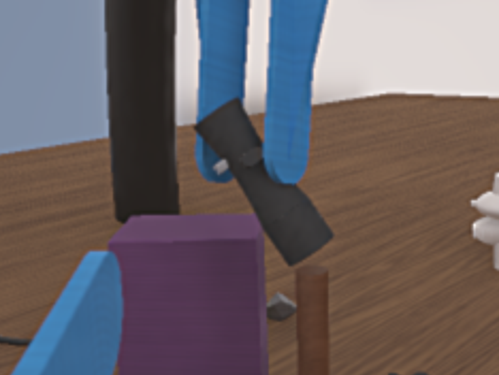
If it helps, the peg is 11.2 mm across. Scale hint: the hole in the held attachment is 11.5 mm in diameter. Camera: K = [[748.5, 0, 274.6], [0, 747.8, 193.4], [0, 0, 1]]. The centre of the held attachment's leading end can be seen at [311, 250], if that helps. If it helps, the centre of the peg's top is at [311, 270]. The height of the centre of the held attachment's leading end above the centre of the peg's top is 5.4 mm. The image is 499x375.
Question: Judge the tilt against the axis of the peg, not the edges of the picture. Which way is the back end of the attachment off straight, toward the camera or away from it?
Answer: Away from the camera, by 8°.
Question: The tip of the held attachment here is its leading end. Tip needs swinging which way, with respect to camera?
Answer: Away from the camera.
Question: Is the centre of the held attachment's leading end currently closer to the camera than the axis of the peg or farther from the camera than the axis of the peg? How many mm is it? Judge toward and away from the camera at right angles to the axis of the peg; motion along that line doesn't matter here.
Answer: Hard to tell from this view: probably between 3 mm farther and 13 mm farther. I'd look again from closer, or from another side.
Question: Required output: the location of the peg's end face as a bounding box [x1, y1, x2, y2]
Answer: [295, 264, 328, 275]
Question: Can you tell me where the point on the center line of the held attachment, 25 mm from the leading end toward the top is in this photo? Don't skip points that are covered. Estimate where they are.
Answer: [270, 190]
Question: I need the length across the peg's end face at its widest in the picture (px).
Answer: 33
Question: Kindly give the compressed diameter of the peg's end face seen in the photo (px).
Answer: 10
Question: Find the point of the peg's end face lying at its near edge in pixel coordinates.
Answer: [311, 275]
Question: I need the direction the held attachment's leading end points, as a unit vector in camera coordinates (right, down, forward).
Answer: [0.57, 0.82, 0.04]
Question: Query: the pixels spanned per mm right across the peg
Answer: 3.0
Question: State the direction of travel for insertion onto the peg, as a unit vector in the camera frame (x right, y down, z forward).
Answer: [0.03, 0.98, 0.22]
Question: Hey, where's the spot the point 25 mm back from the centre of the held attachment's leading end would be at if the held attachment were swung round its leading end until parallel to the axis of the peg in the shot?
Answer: [310, 179]
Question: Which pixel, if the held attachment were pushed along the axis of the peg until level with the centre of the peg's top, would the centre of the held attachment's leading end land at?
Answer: [312, 265]
